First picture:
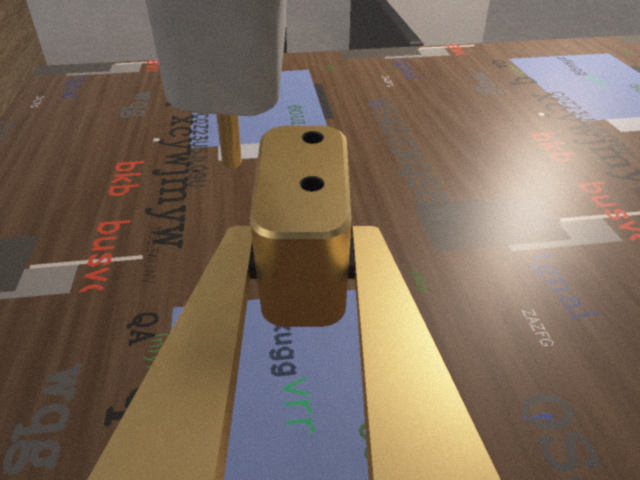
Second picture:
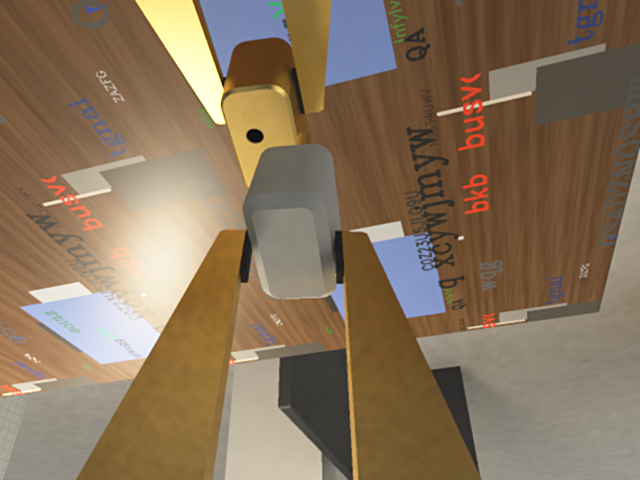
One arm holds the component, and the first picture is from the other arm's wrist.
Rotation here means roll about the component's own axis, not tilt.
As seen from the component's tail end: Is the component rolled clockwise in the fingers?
No

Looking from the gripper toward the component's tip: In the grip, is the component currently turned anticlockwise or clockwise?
Anticlockwise

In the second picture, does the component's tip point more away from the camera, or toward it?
Away

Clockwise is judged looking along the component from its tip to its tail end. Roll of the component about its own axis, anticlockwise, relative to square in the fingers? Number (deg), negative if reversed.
-8

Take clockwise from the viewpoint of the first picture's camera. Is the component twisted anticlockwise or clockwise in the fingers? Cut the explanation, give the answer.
Anticlockwise
